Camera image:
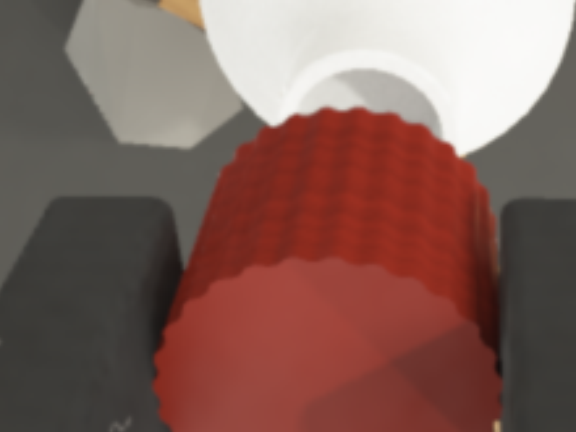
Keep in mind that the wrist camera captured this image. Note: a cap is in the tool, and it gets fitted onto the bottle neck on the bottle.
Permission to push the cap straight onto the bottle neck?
Yes. It's lined up and straight, so guide it straight on.
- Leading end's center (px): (353, 233)
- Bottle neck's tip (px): (367, 138)
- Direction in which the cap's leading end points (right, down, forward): [0.01, -0.58, 0.81]
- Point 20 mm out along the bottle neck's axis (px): (352, 241)
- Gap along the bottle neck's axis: 19.2 mm
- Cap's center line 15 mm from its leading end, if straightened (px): (338, 334)
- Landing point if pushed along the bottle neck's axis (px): (367, 136)
